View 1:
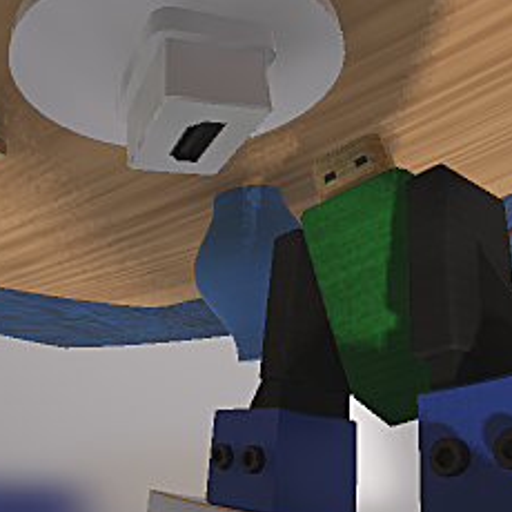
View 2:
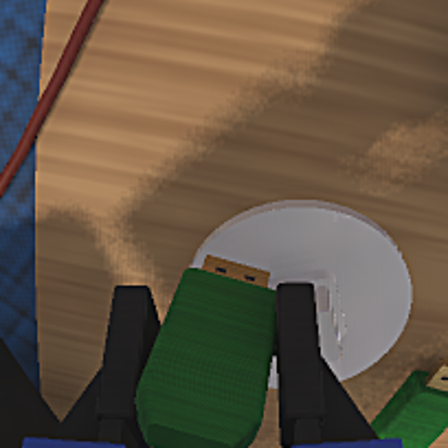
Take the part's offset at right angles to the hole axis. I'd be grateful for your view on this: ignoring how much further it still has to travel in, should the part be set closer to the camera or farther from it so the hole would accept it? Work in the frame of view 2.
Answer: farther
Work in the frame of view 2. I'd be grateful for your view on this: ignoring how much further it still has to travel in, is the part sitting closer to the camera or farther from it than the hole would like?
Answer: closer
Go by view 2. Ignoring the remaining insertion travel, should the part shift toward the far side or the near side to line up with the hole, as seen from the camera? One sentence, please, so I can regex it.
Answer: It should shift toward the far side.
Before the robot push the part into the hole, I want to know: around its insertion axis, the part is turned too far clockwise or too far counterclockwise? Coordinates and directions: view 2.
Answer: Too far clockwise
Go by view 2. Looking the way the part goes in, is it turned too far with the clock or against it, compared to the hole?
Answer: With it
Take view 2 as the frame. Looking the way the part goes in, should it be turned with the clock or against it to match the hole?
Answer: Against it
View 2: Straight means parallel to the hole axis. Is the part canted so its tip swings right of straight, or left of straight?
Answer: Right
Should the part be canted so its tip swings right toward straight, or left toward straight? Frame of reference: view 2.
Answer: Left
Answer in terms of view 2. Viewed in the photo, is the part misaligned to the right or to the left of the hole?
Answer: Left
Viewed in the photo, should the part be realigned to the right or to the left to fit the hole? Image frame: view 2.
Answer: Right
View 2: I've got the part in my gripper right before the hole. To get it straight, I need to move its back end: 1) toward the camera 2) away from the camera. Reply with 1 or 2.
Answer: 1
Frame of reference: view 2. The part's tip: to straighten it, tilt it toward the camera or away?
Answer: Away, by 2°.
